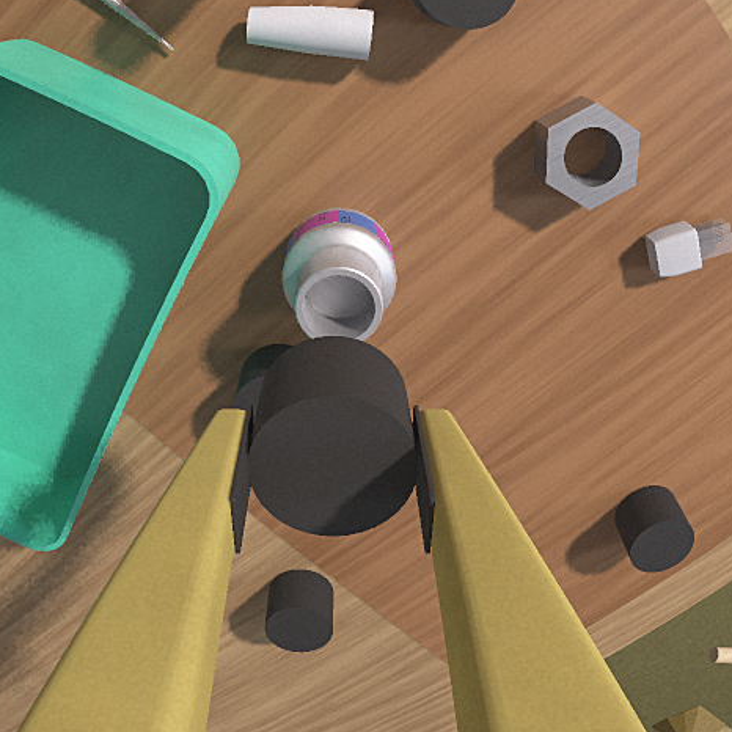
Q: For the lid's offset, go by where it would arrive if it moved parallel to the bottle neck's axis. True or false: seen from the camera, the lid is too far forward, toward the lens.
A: True
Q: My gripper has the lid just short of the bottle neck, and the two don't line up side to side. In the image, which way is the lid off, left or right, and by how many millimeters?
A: Left, 1.1 mm
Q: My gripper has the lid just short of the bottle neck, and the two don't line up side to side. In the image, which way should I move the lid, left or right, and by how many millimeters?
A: Right, 1.1 mm
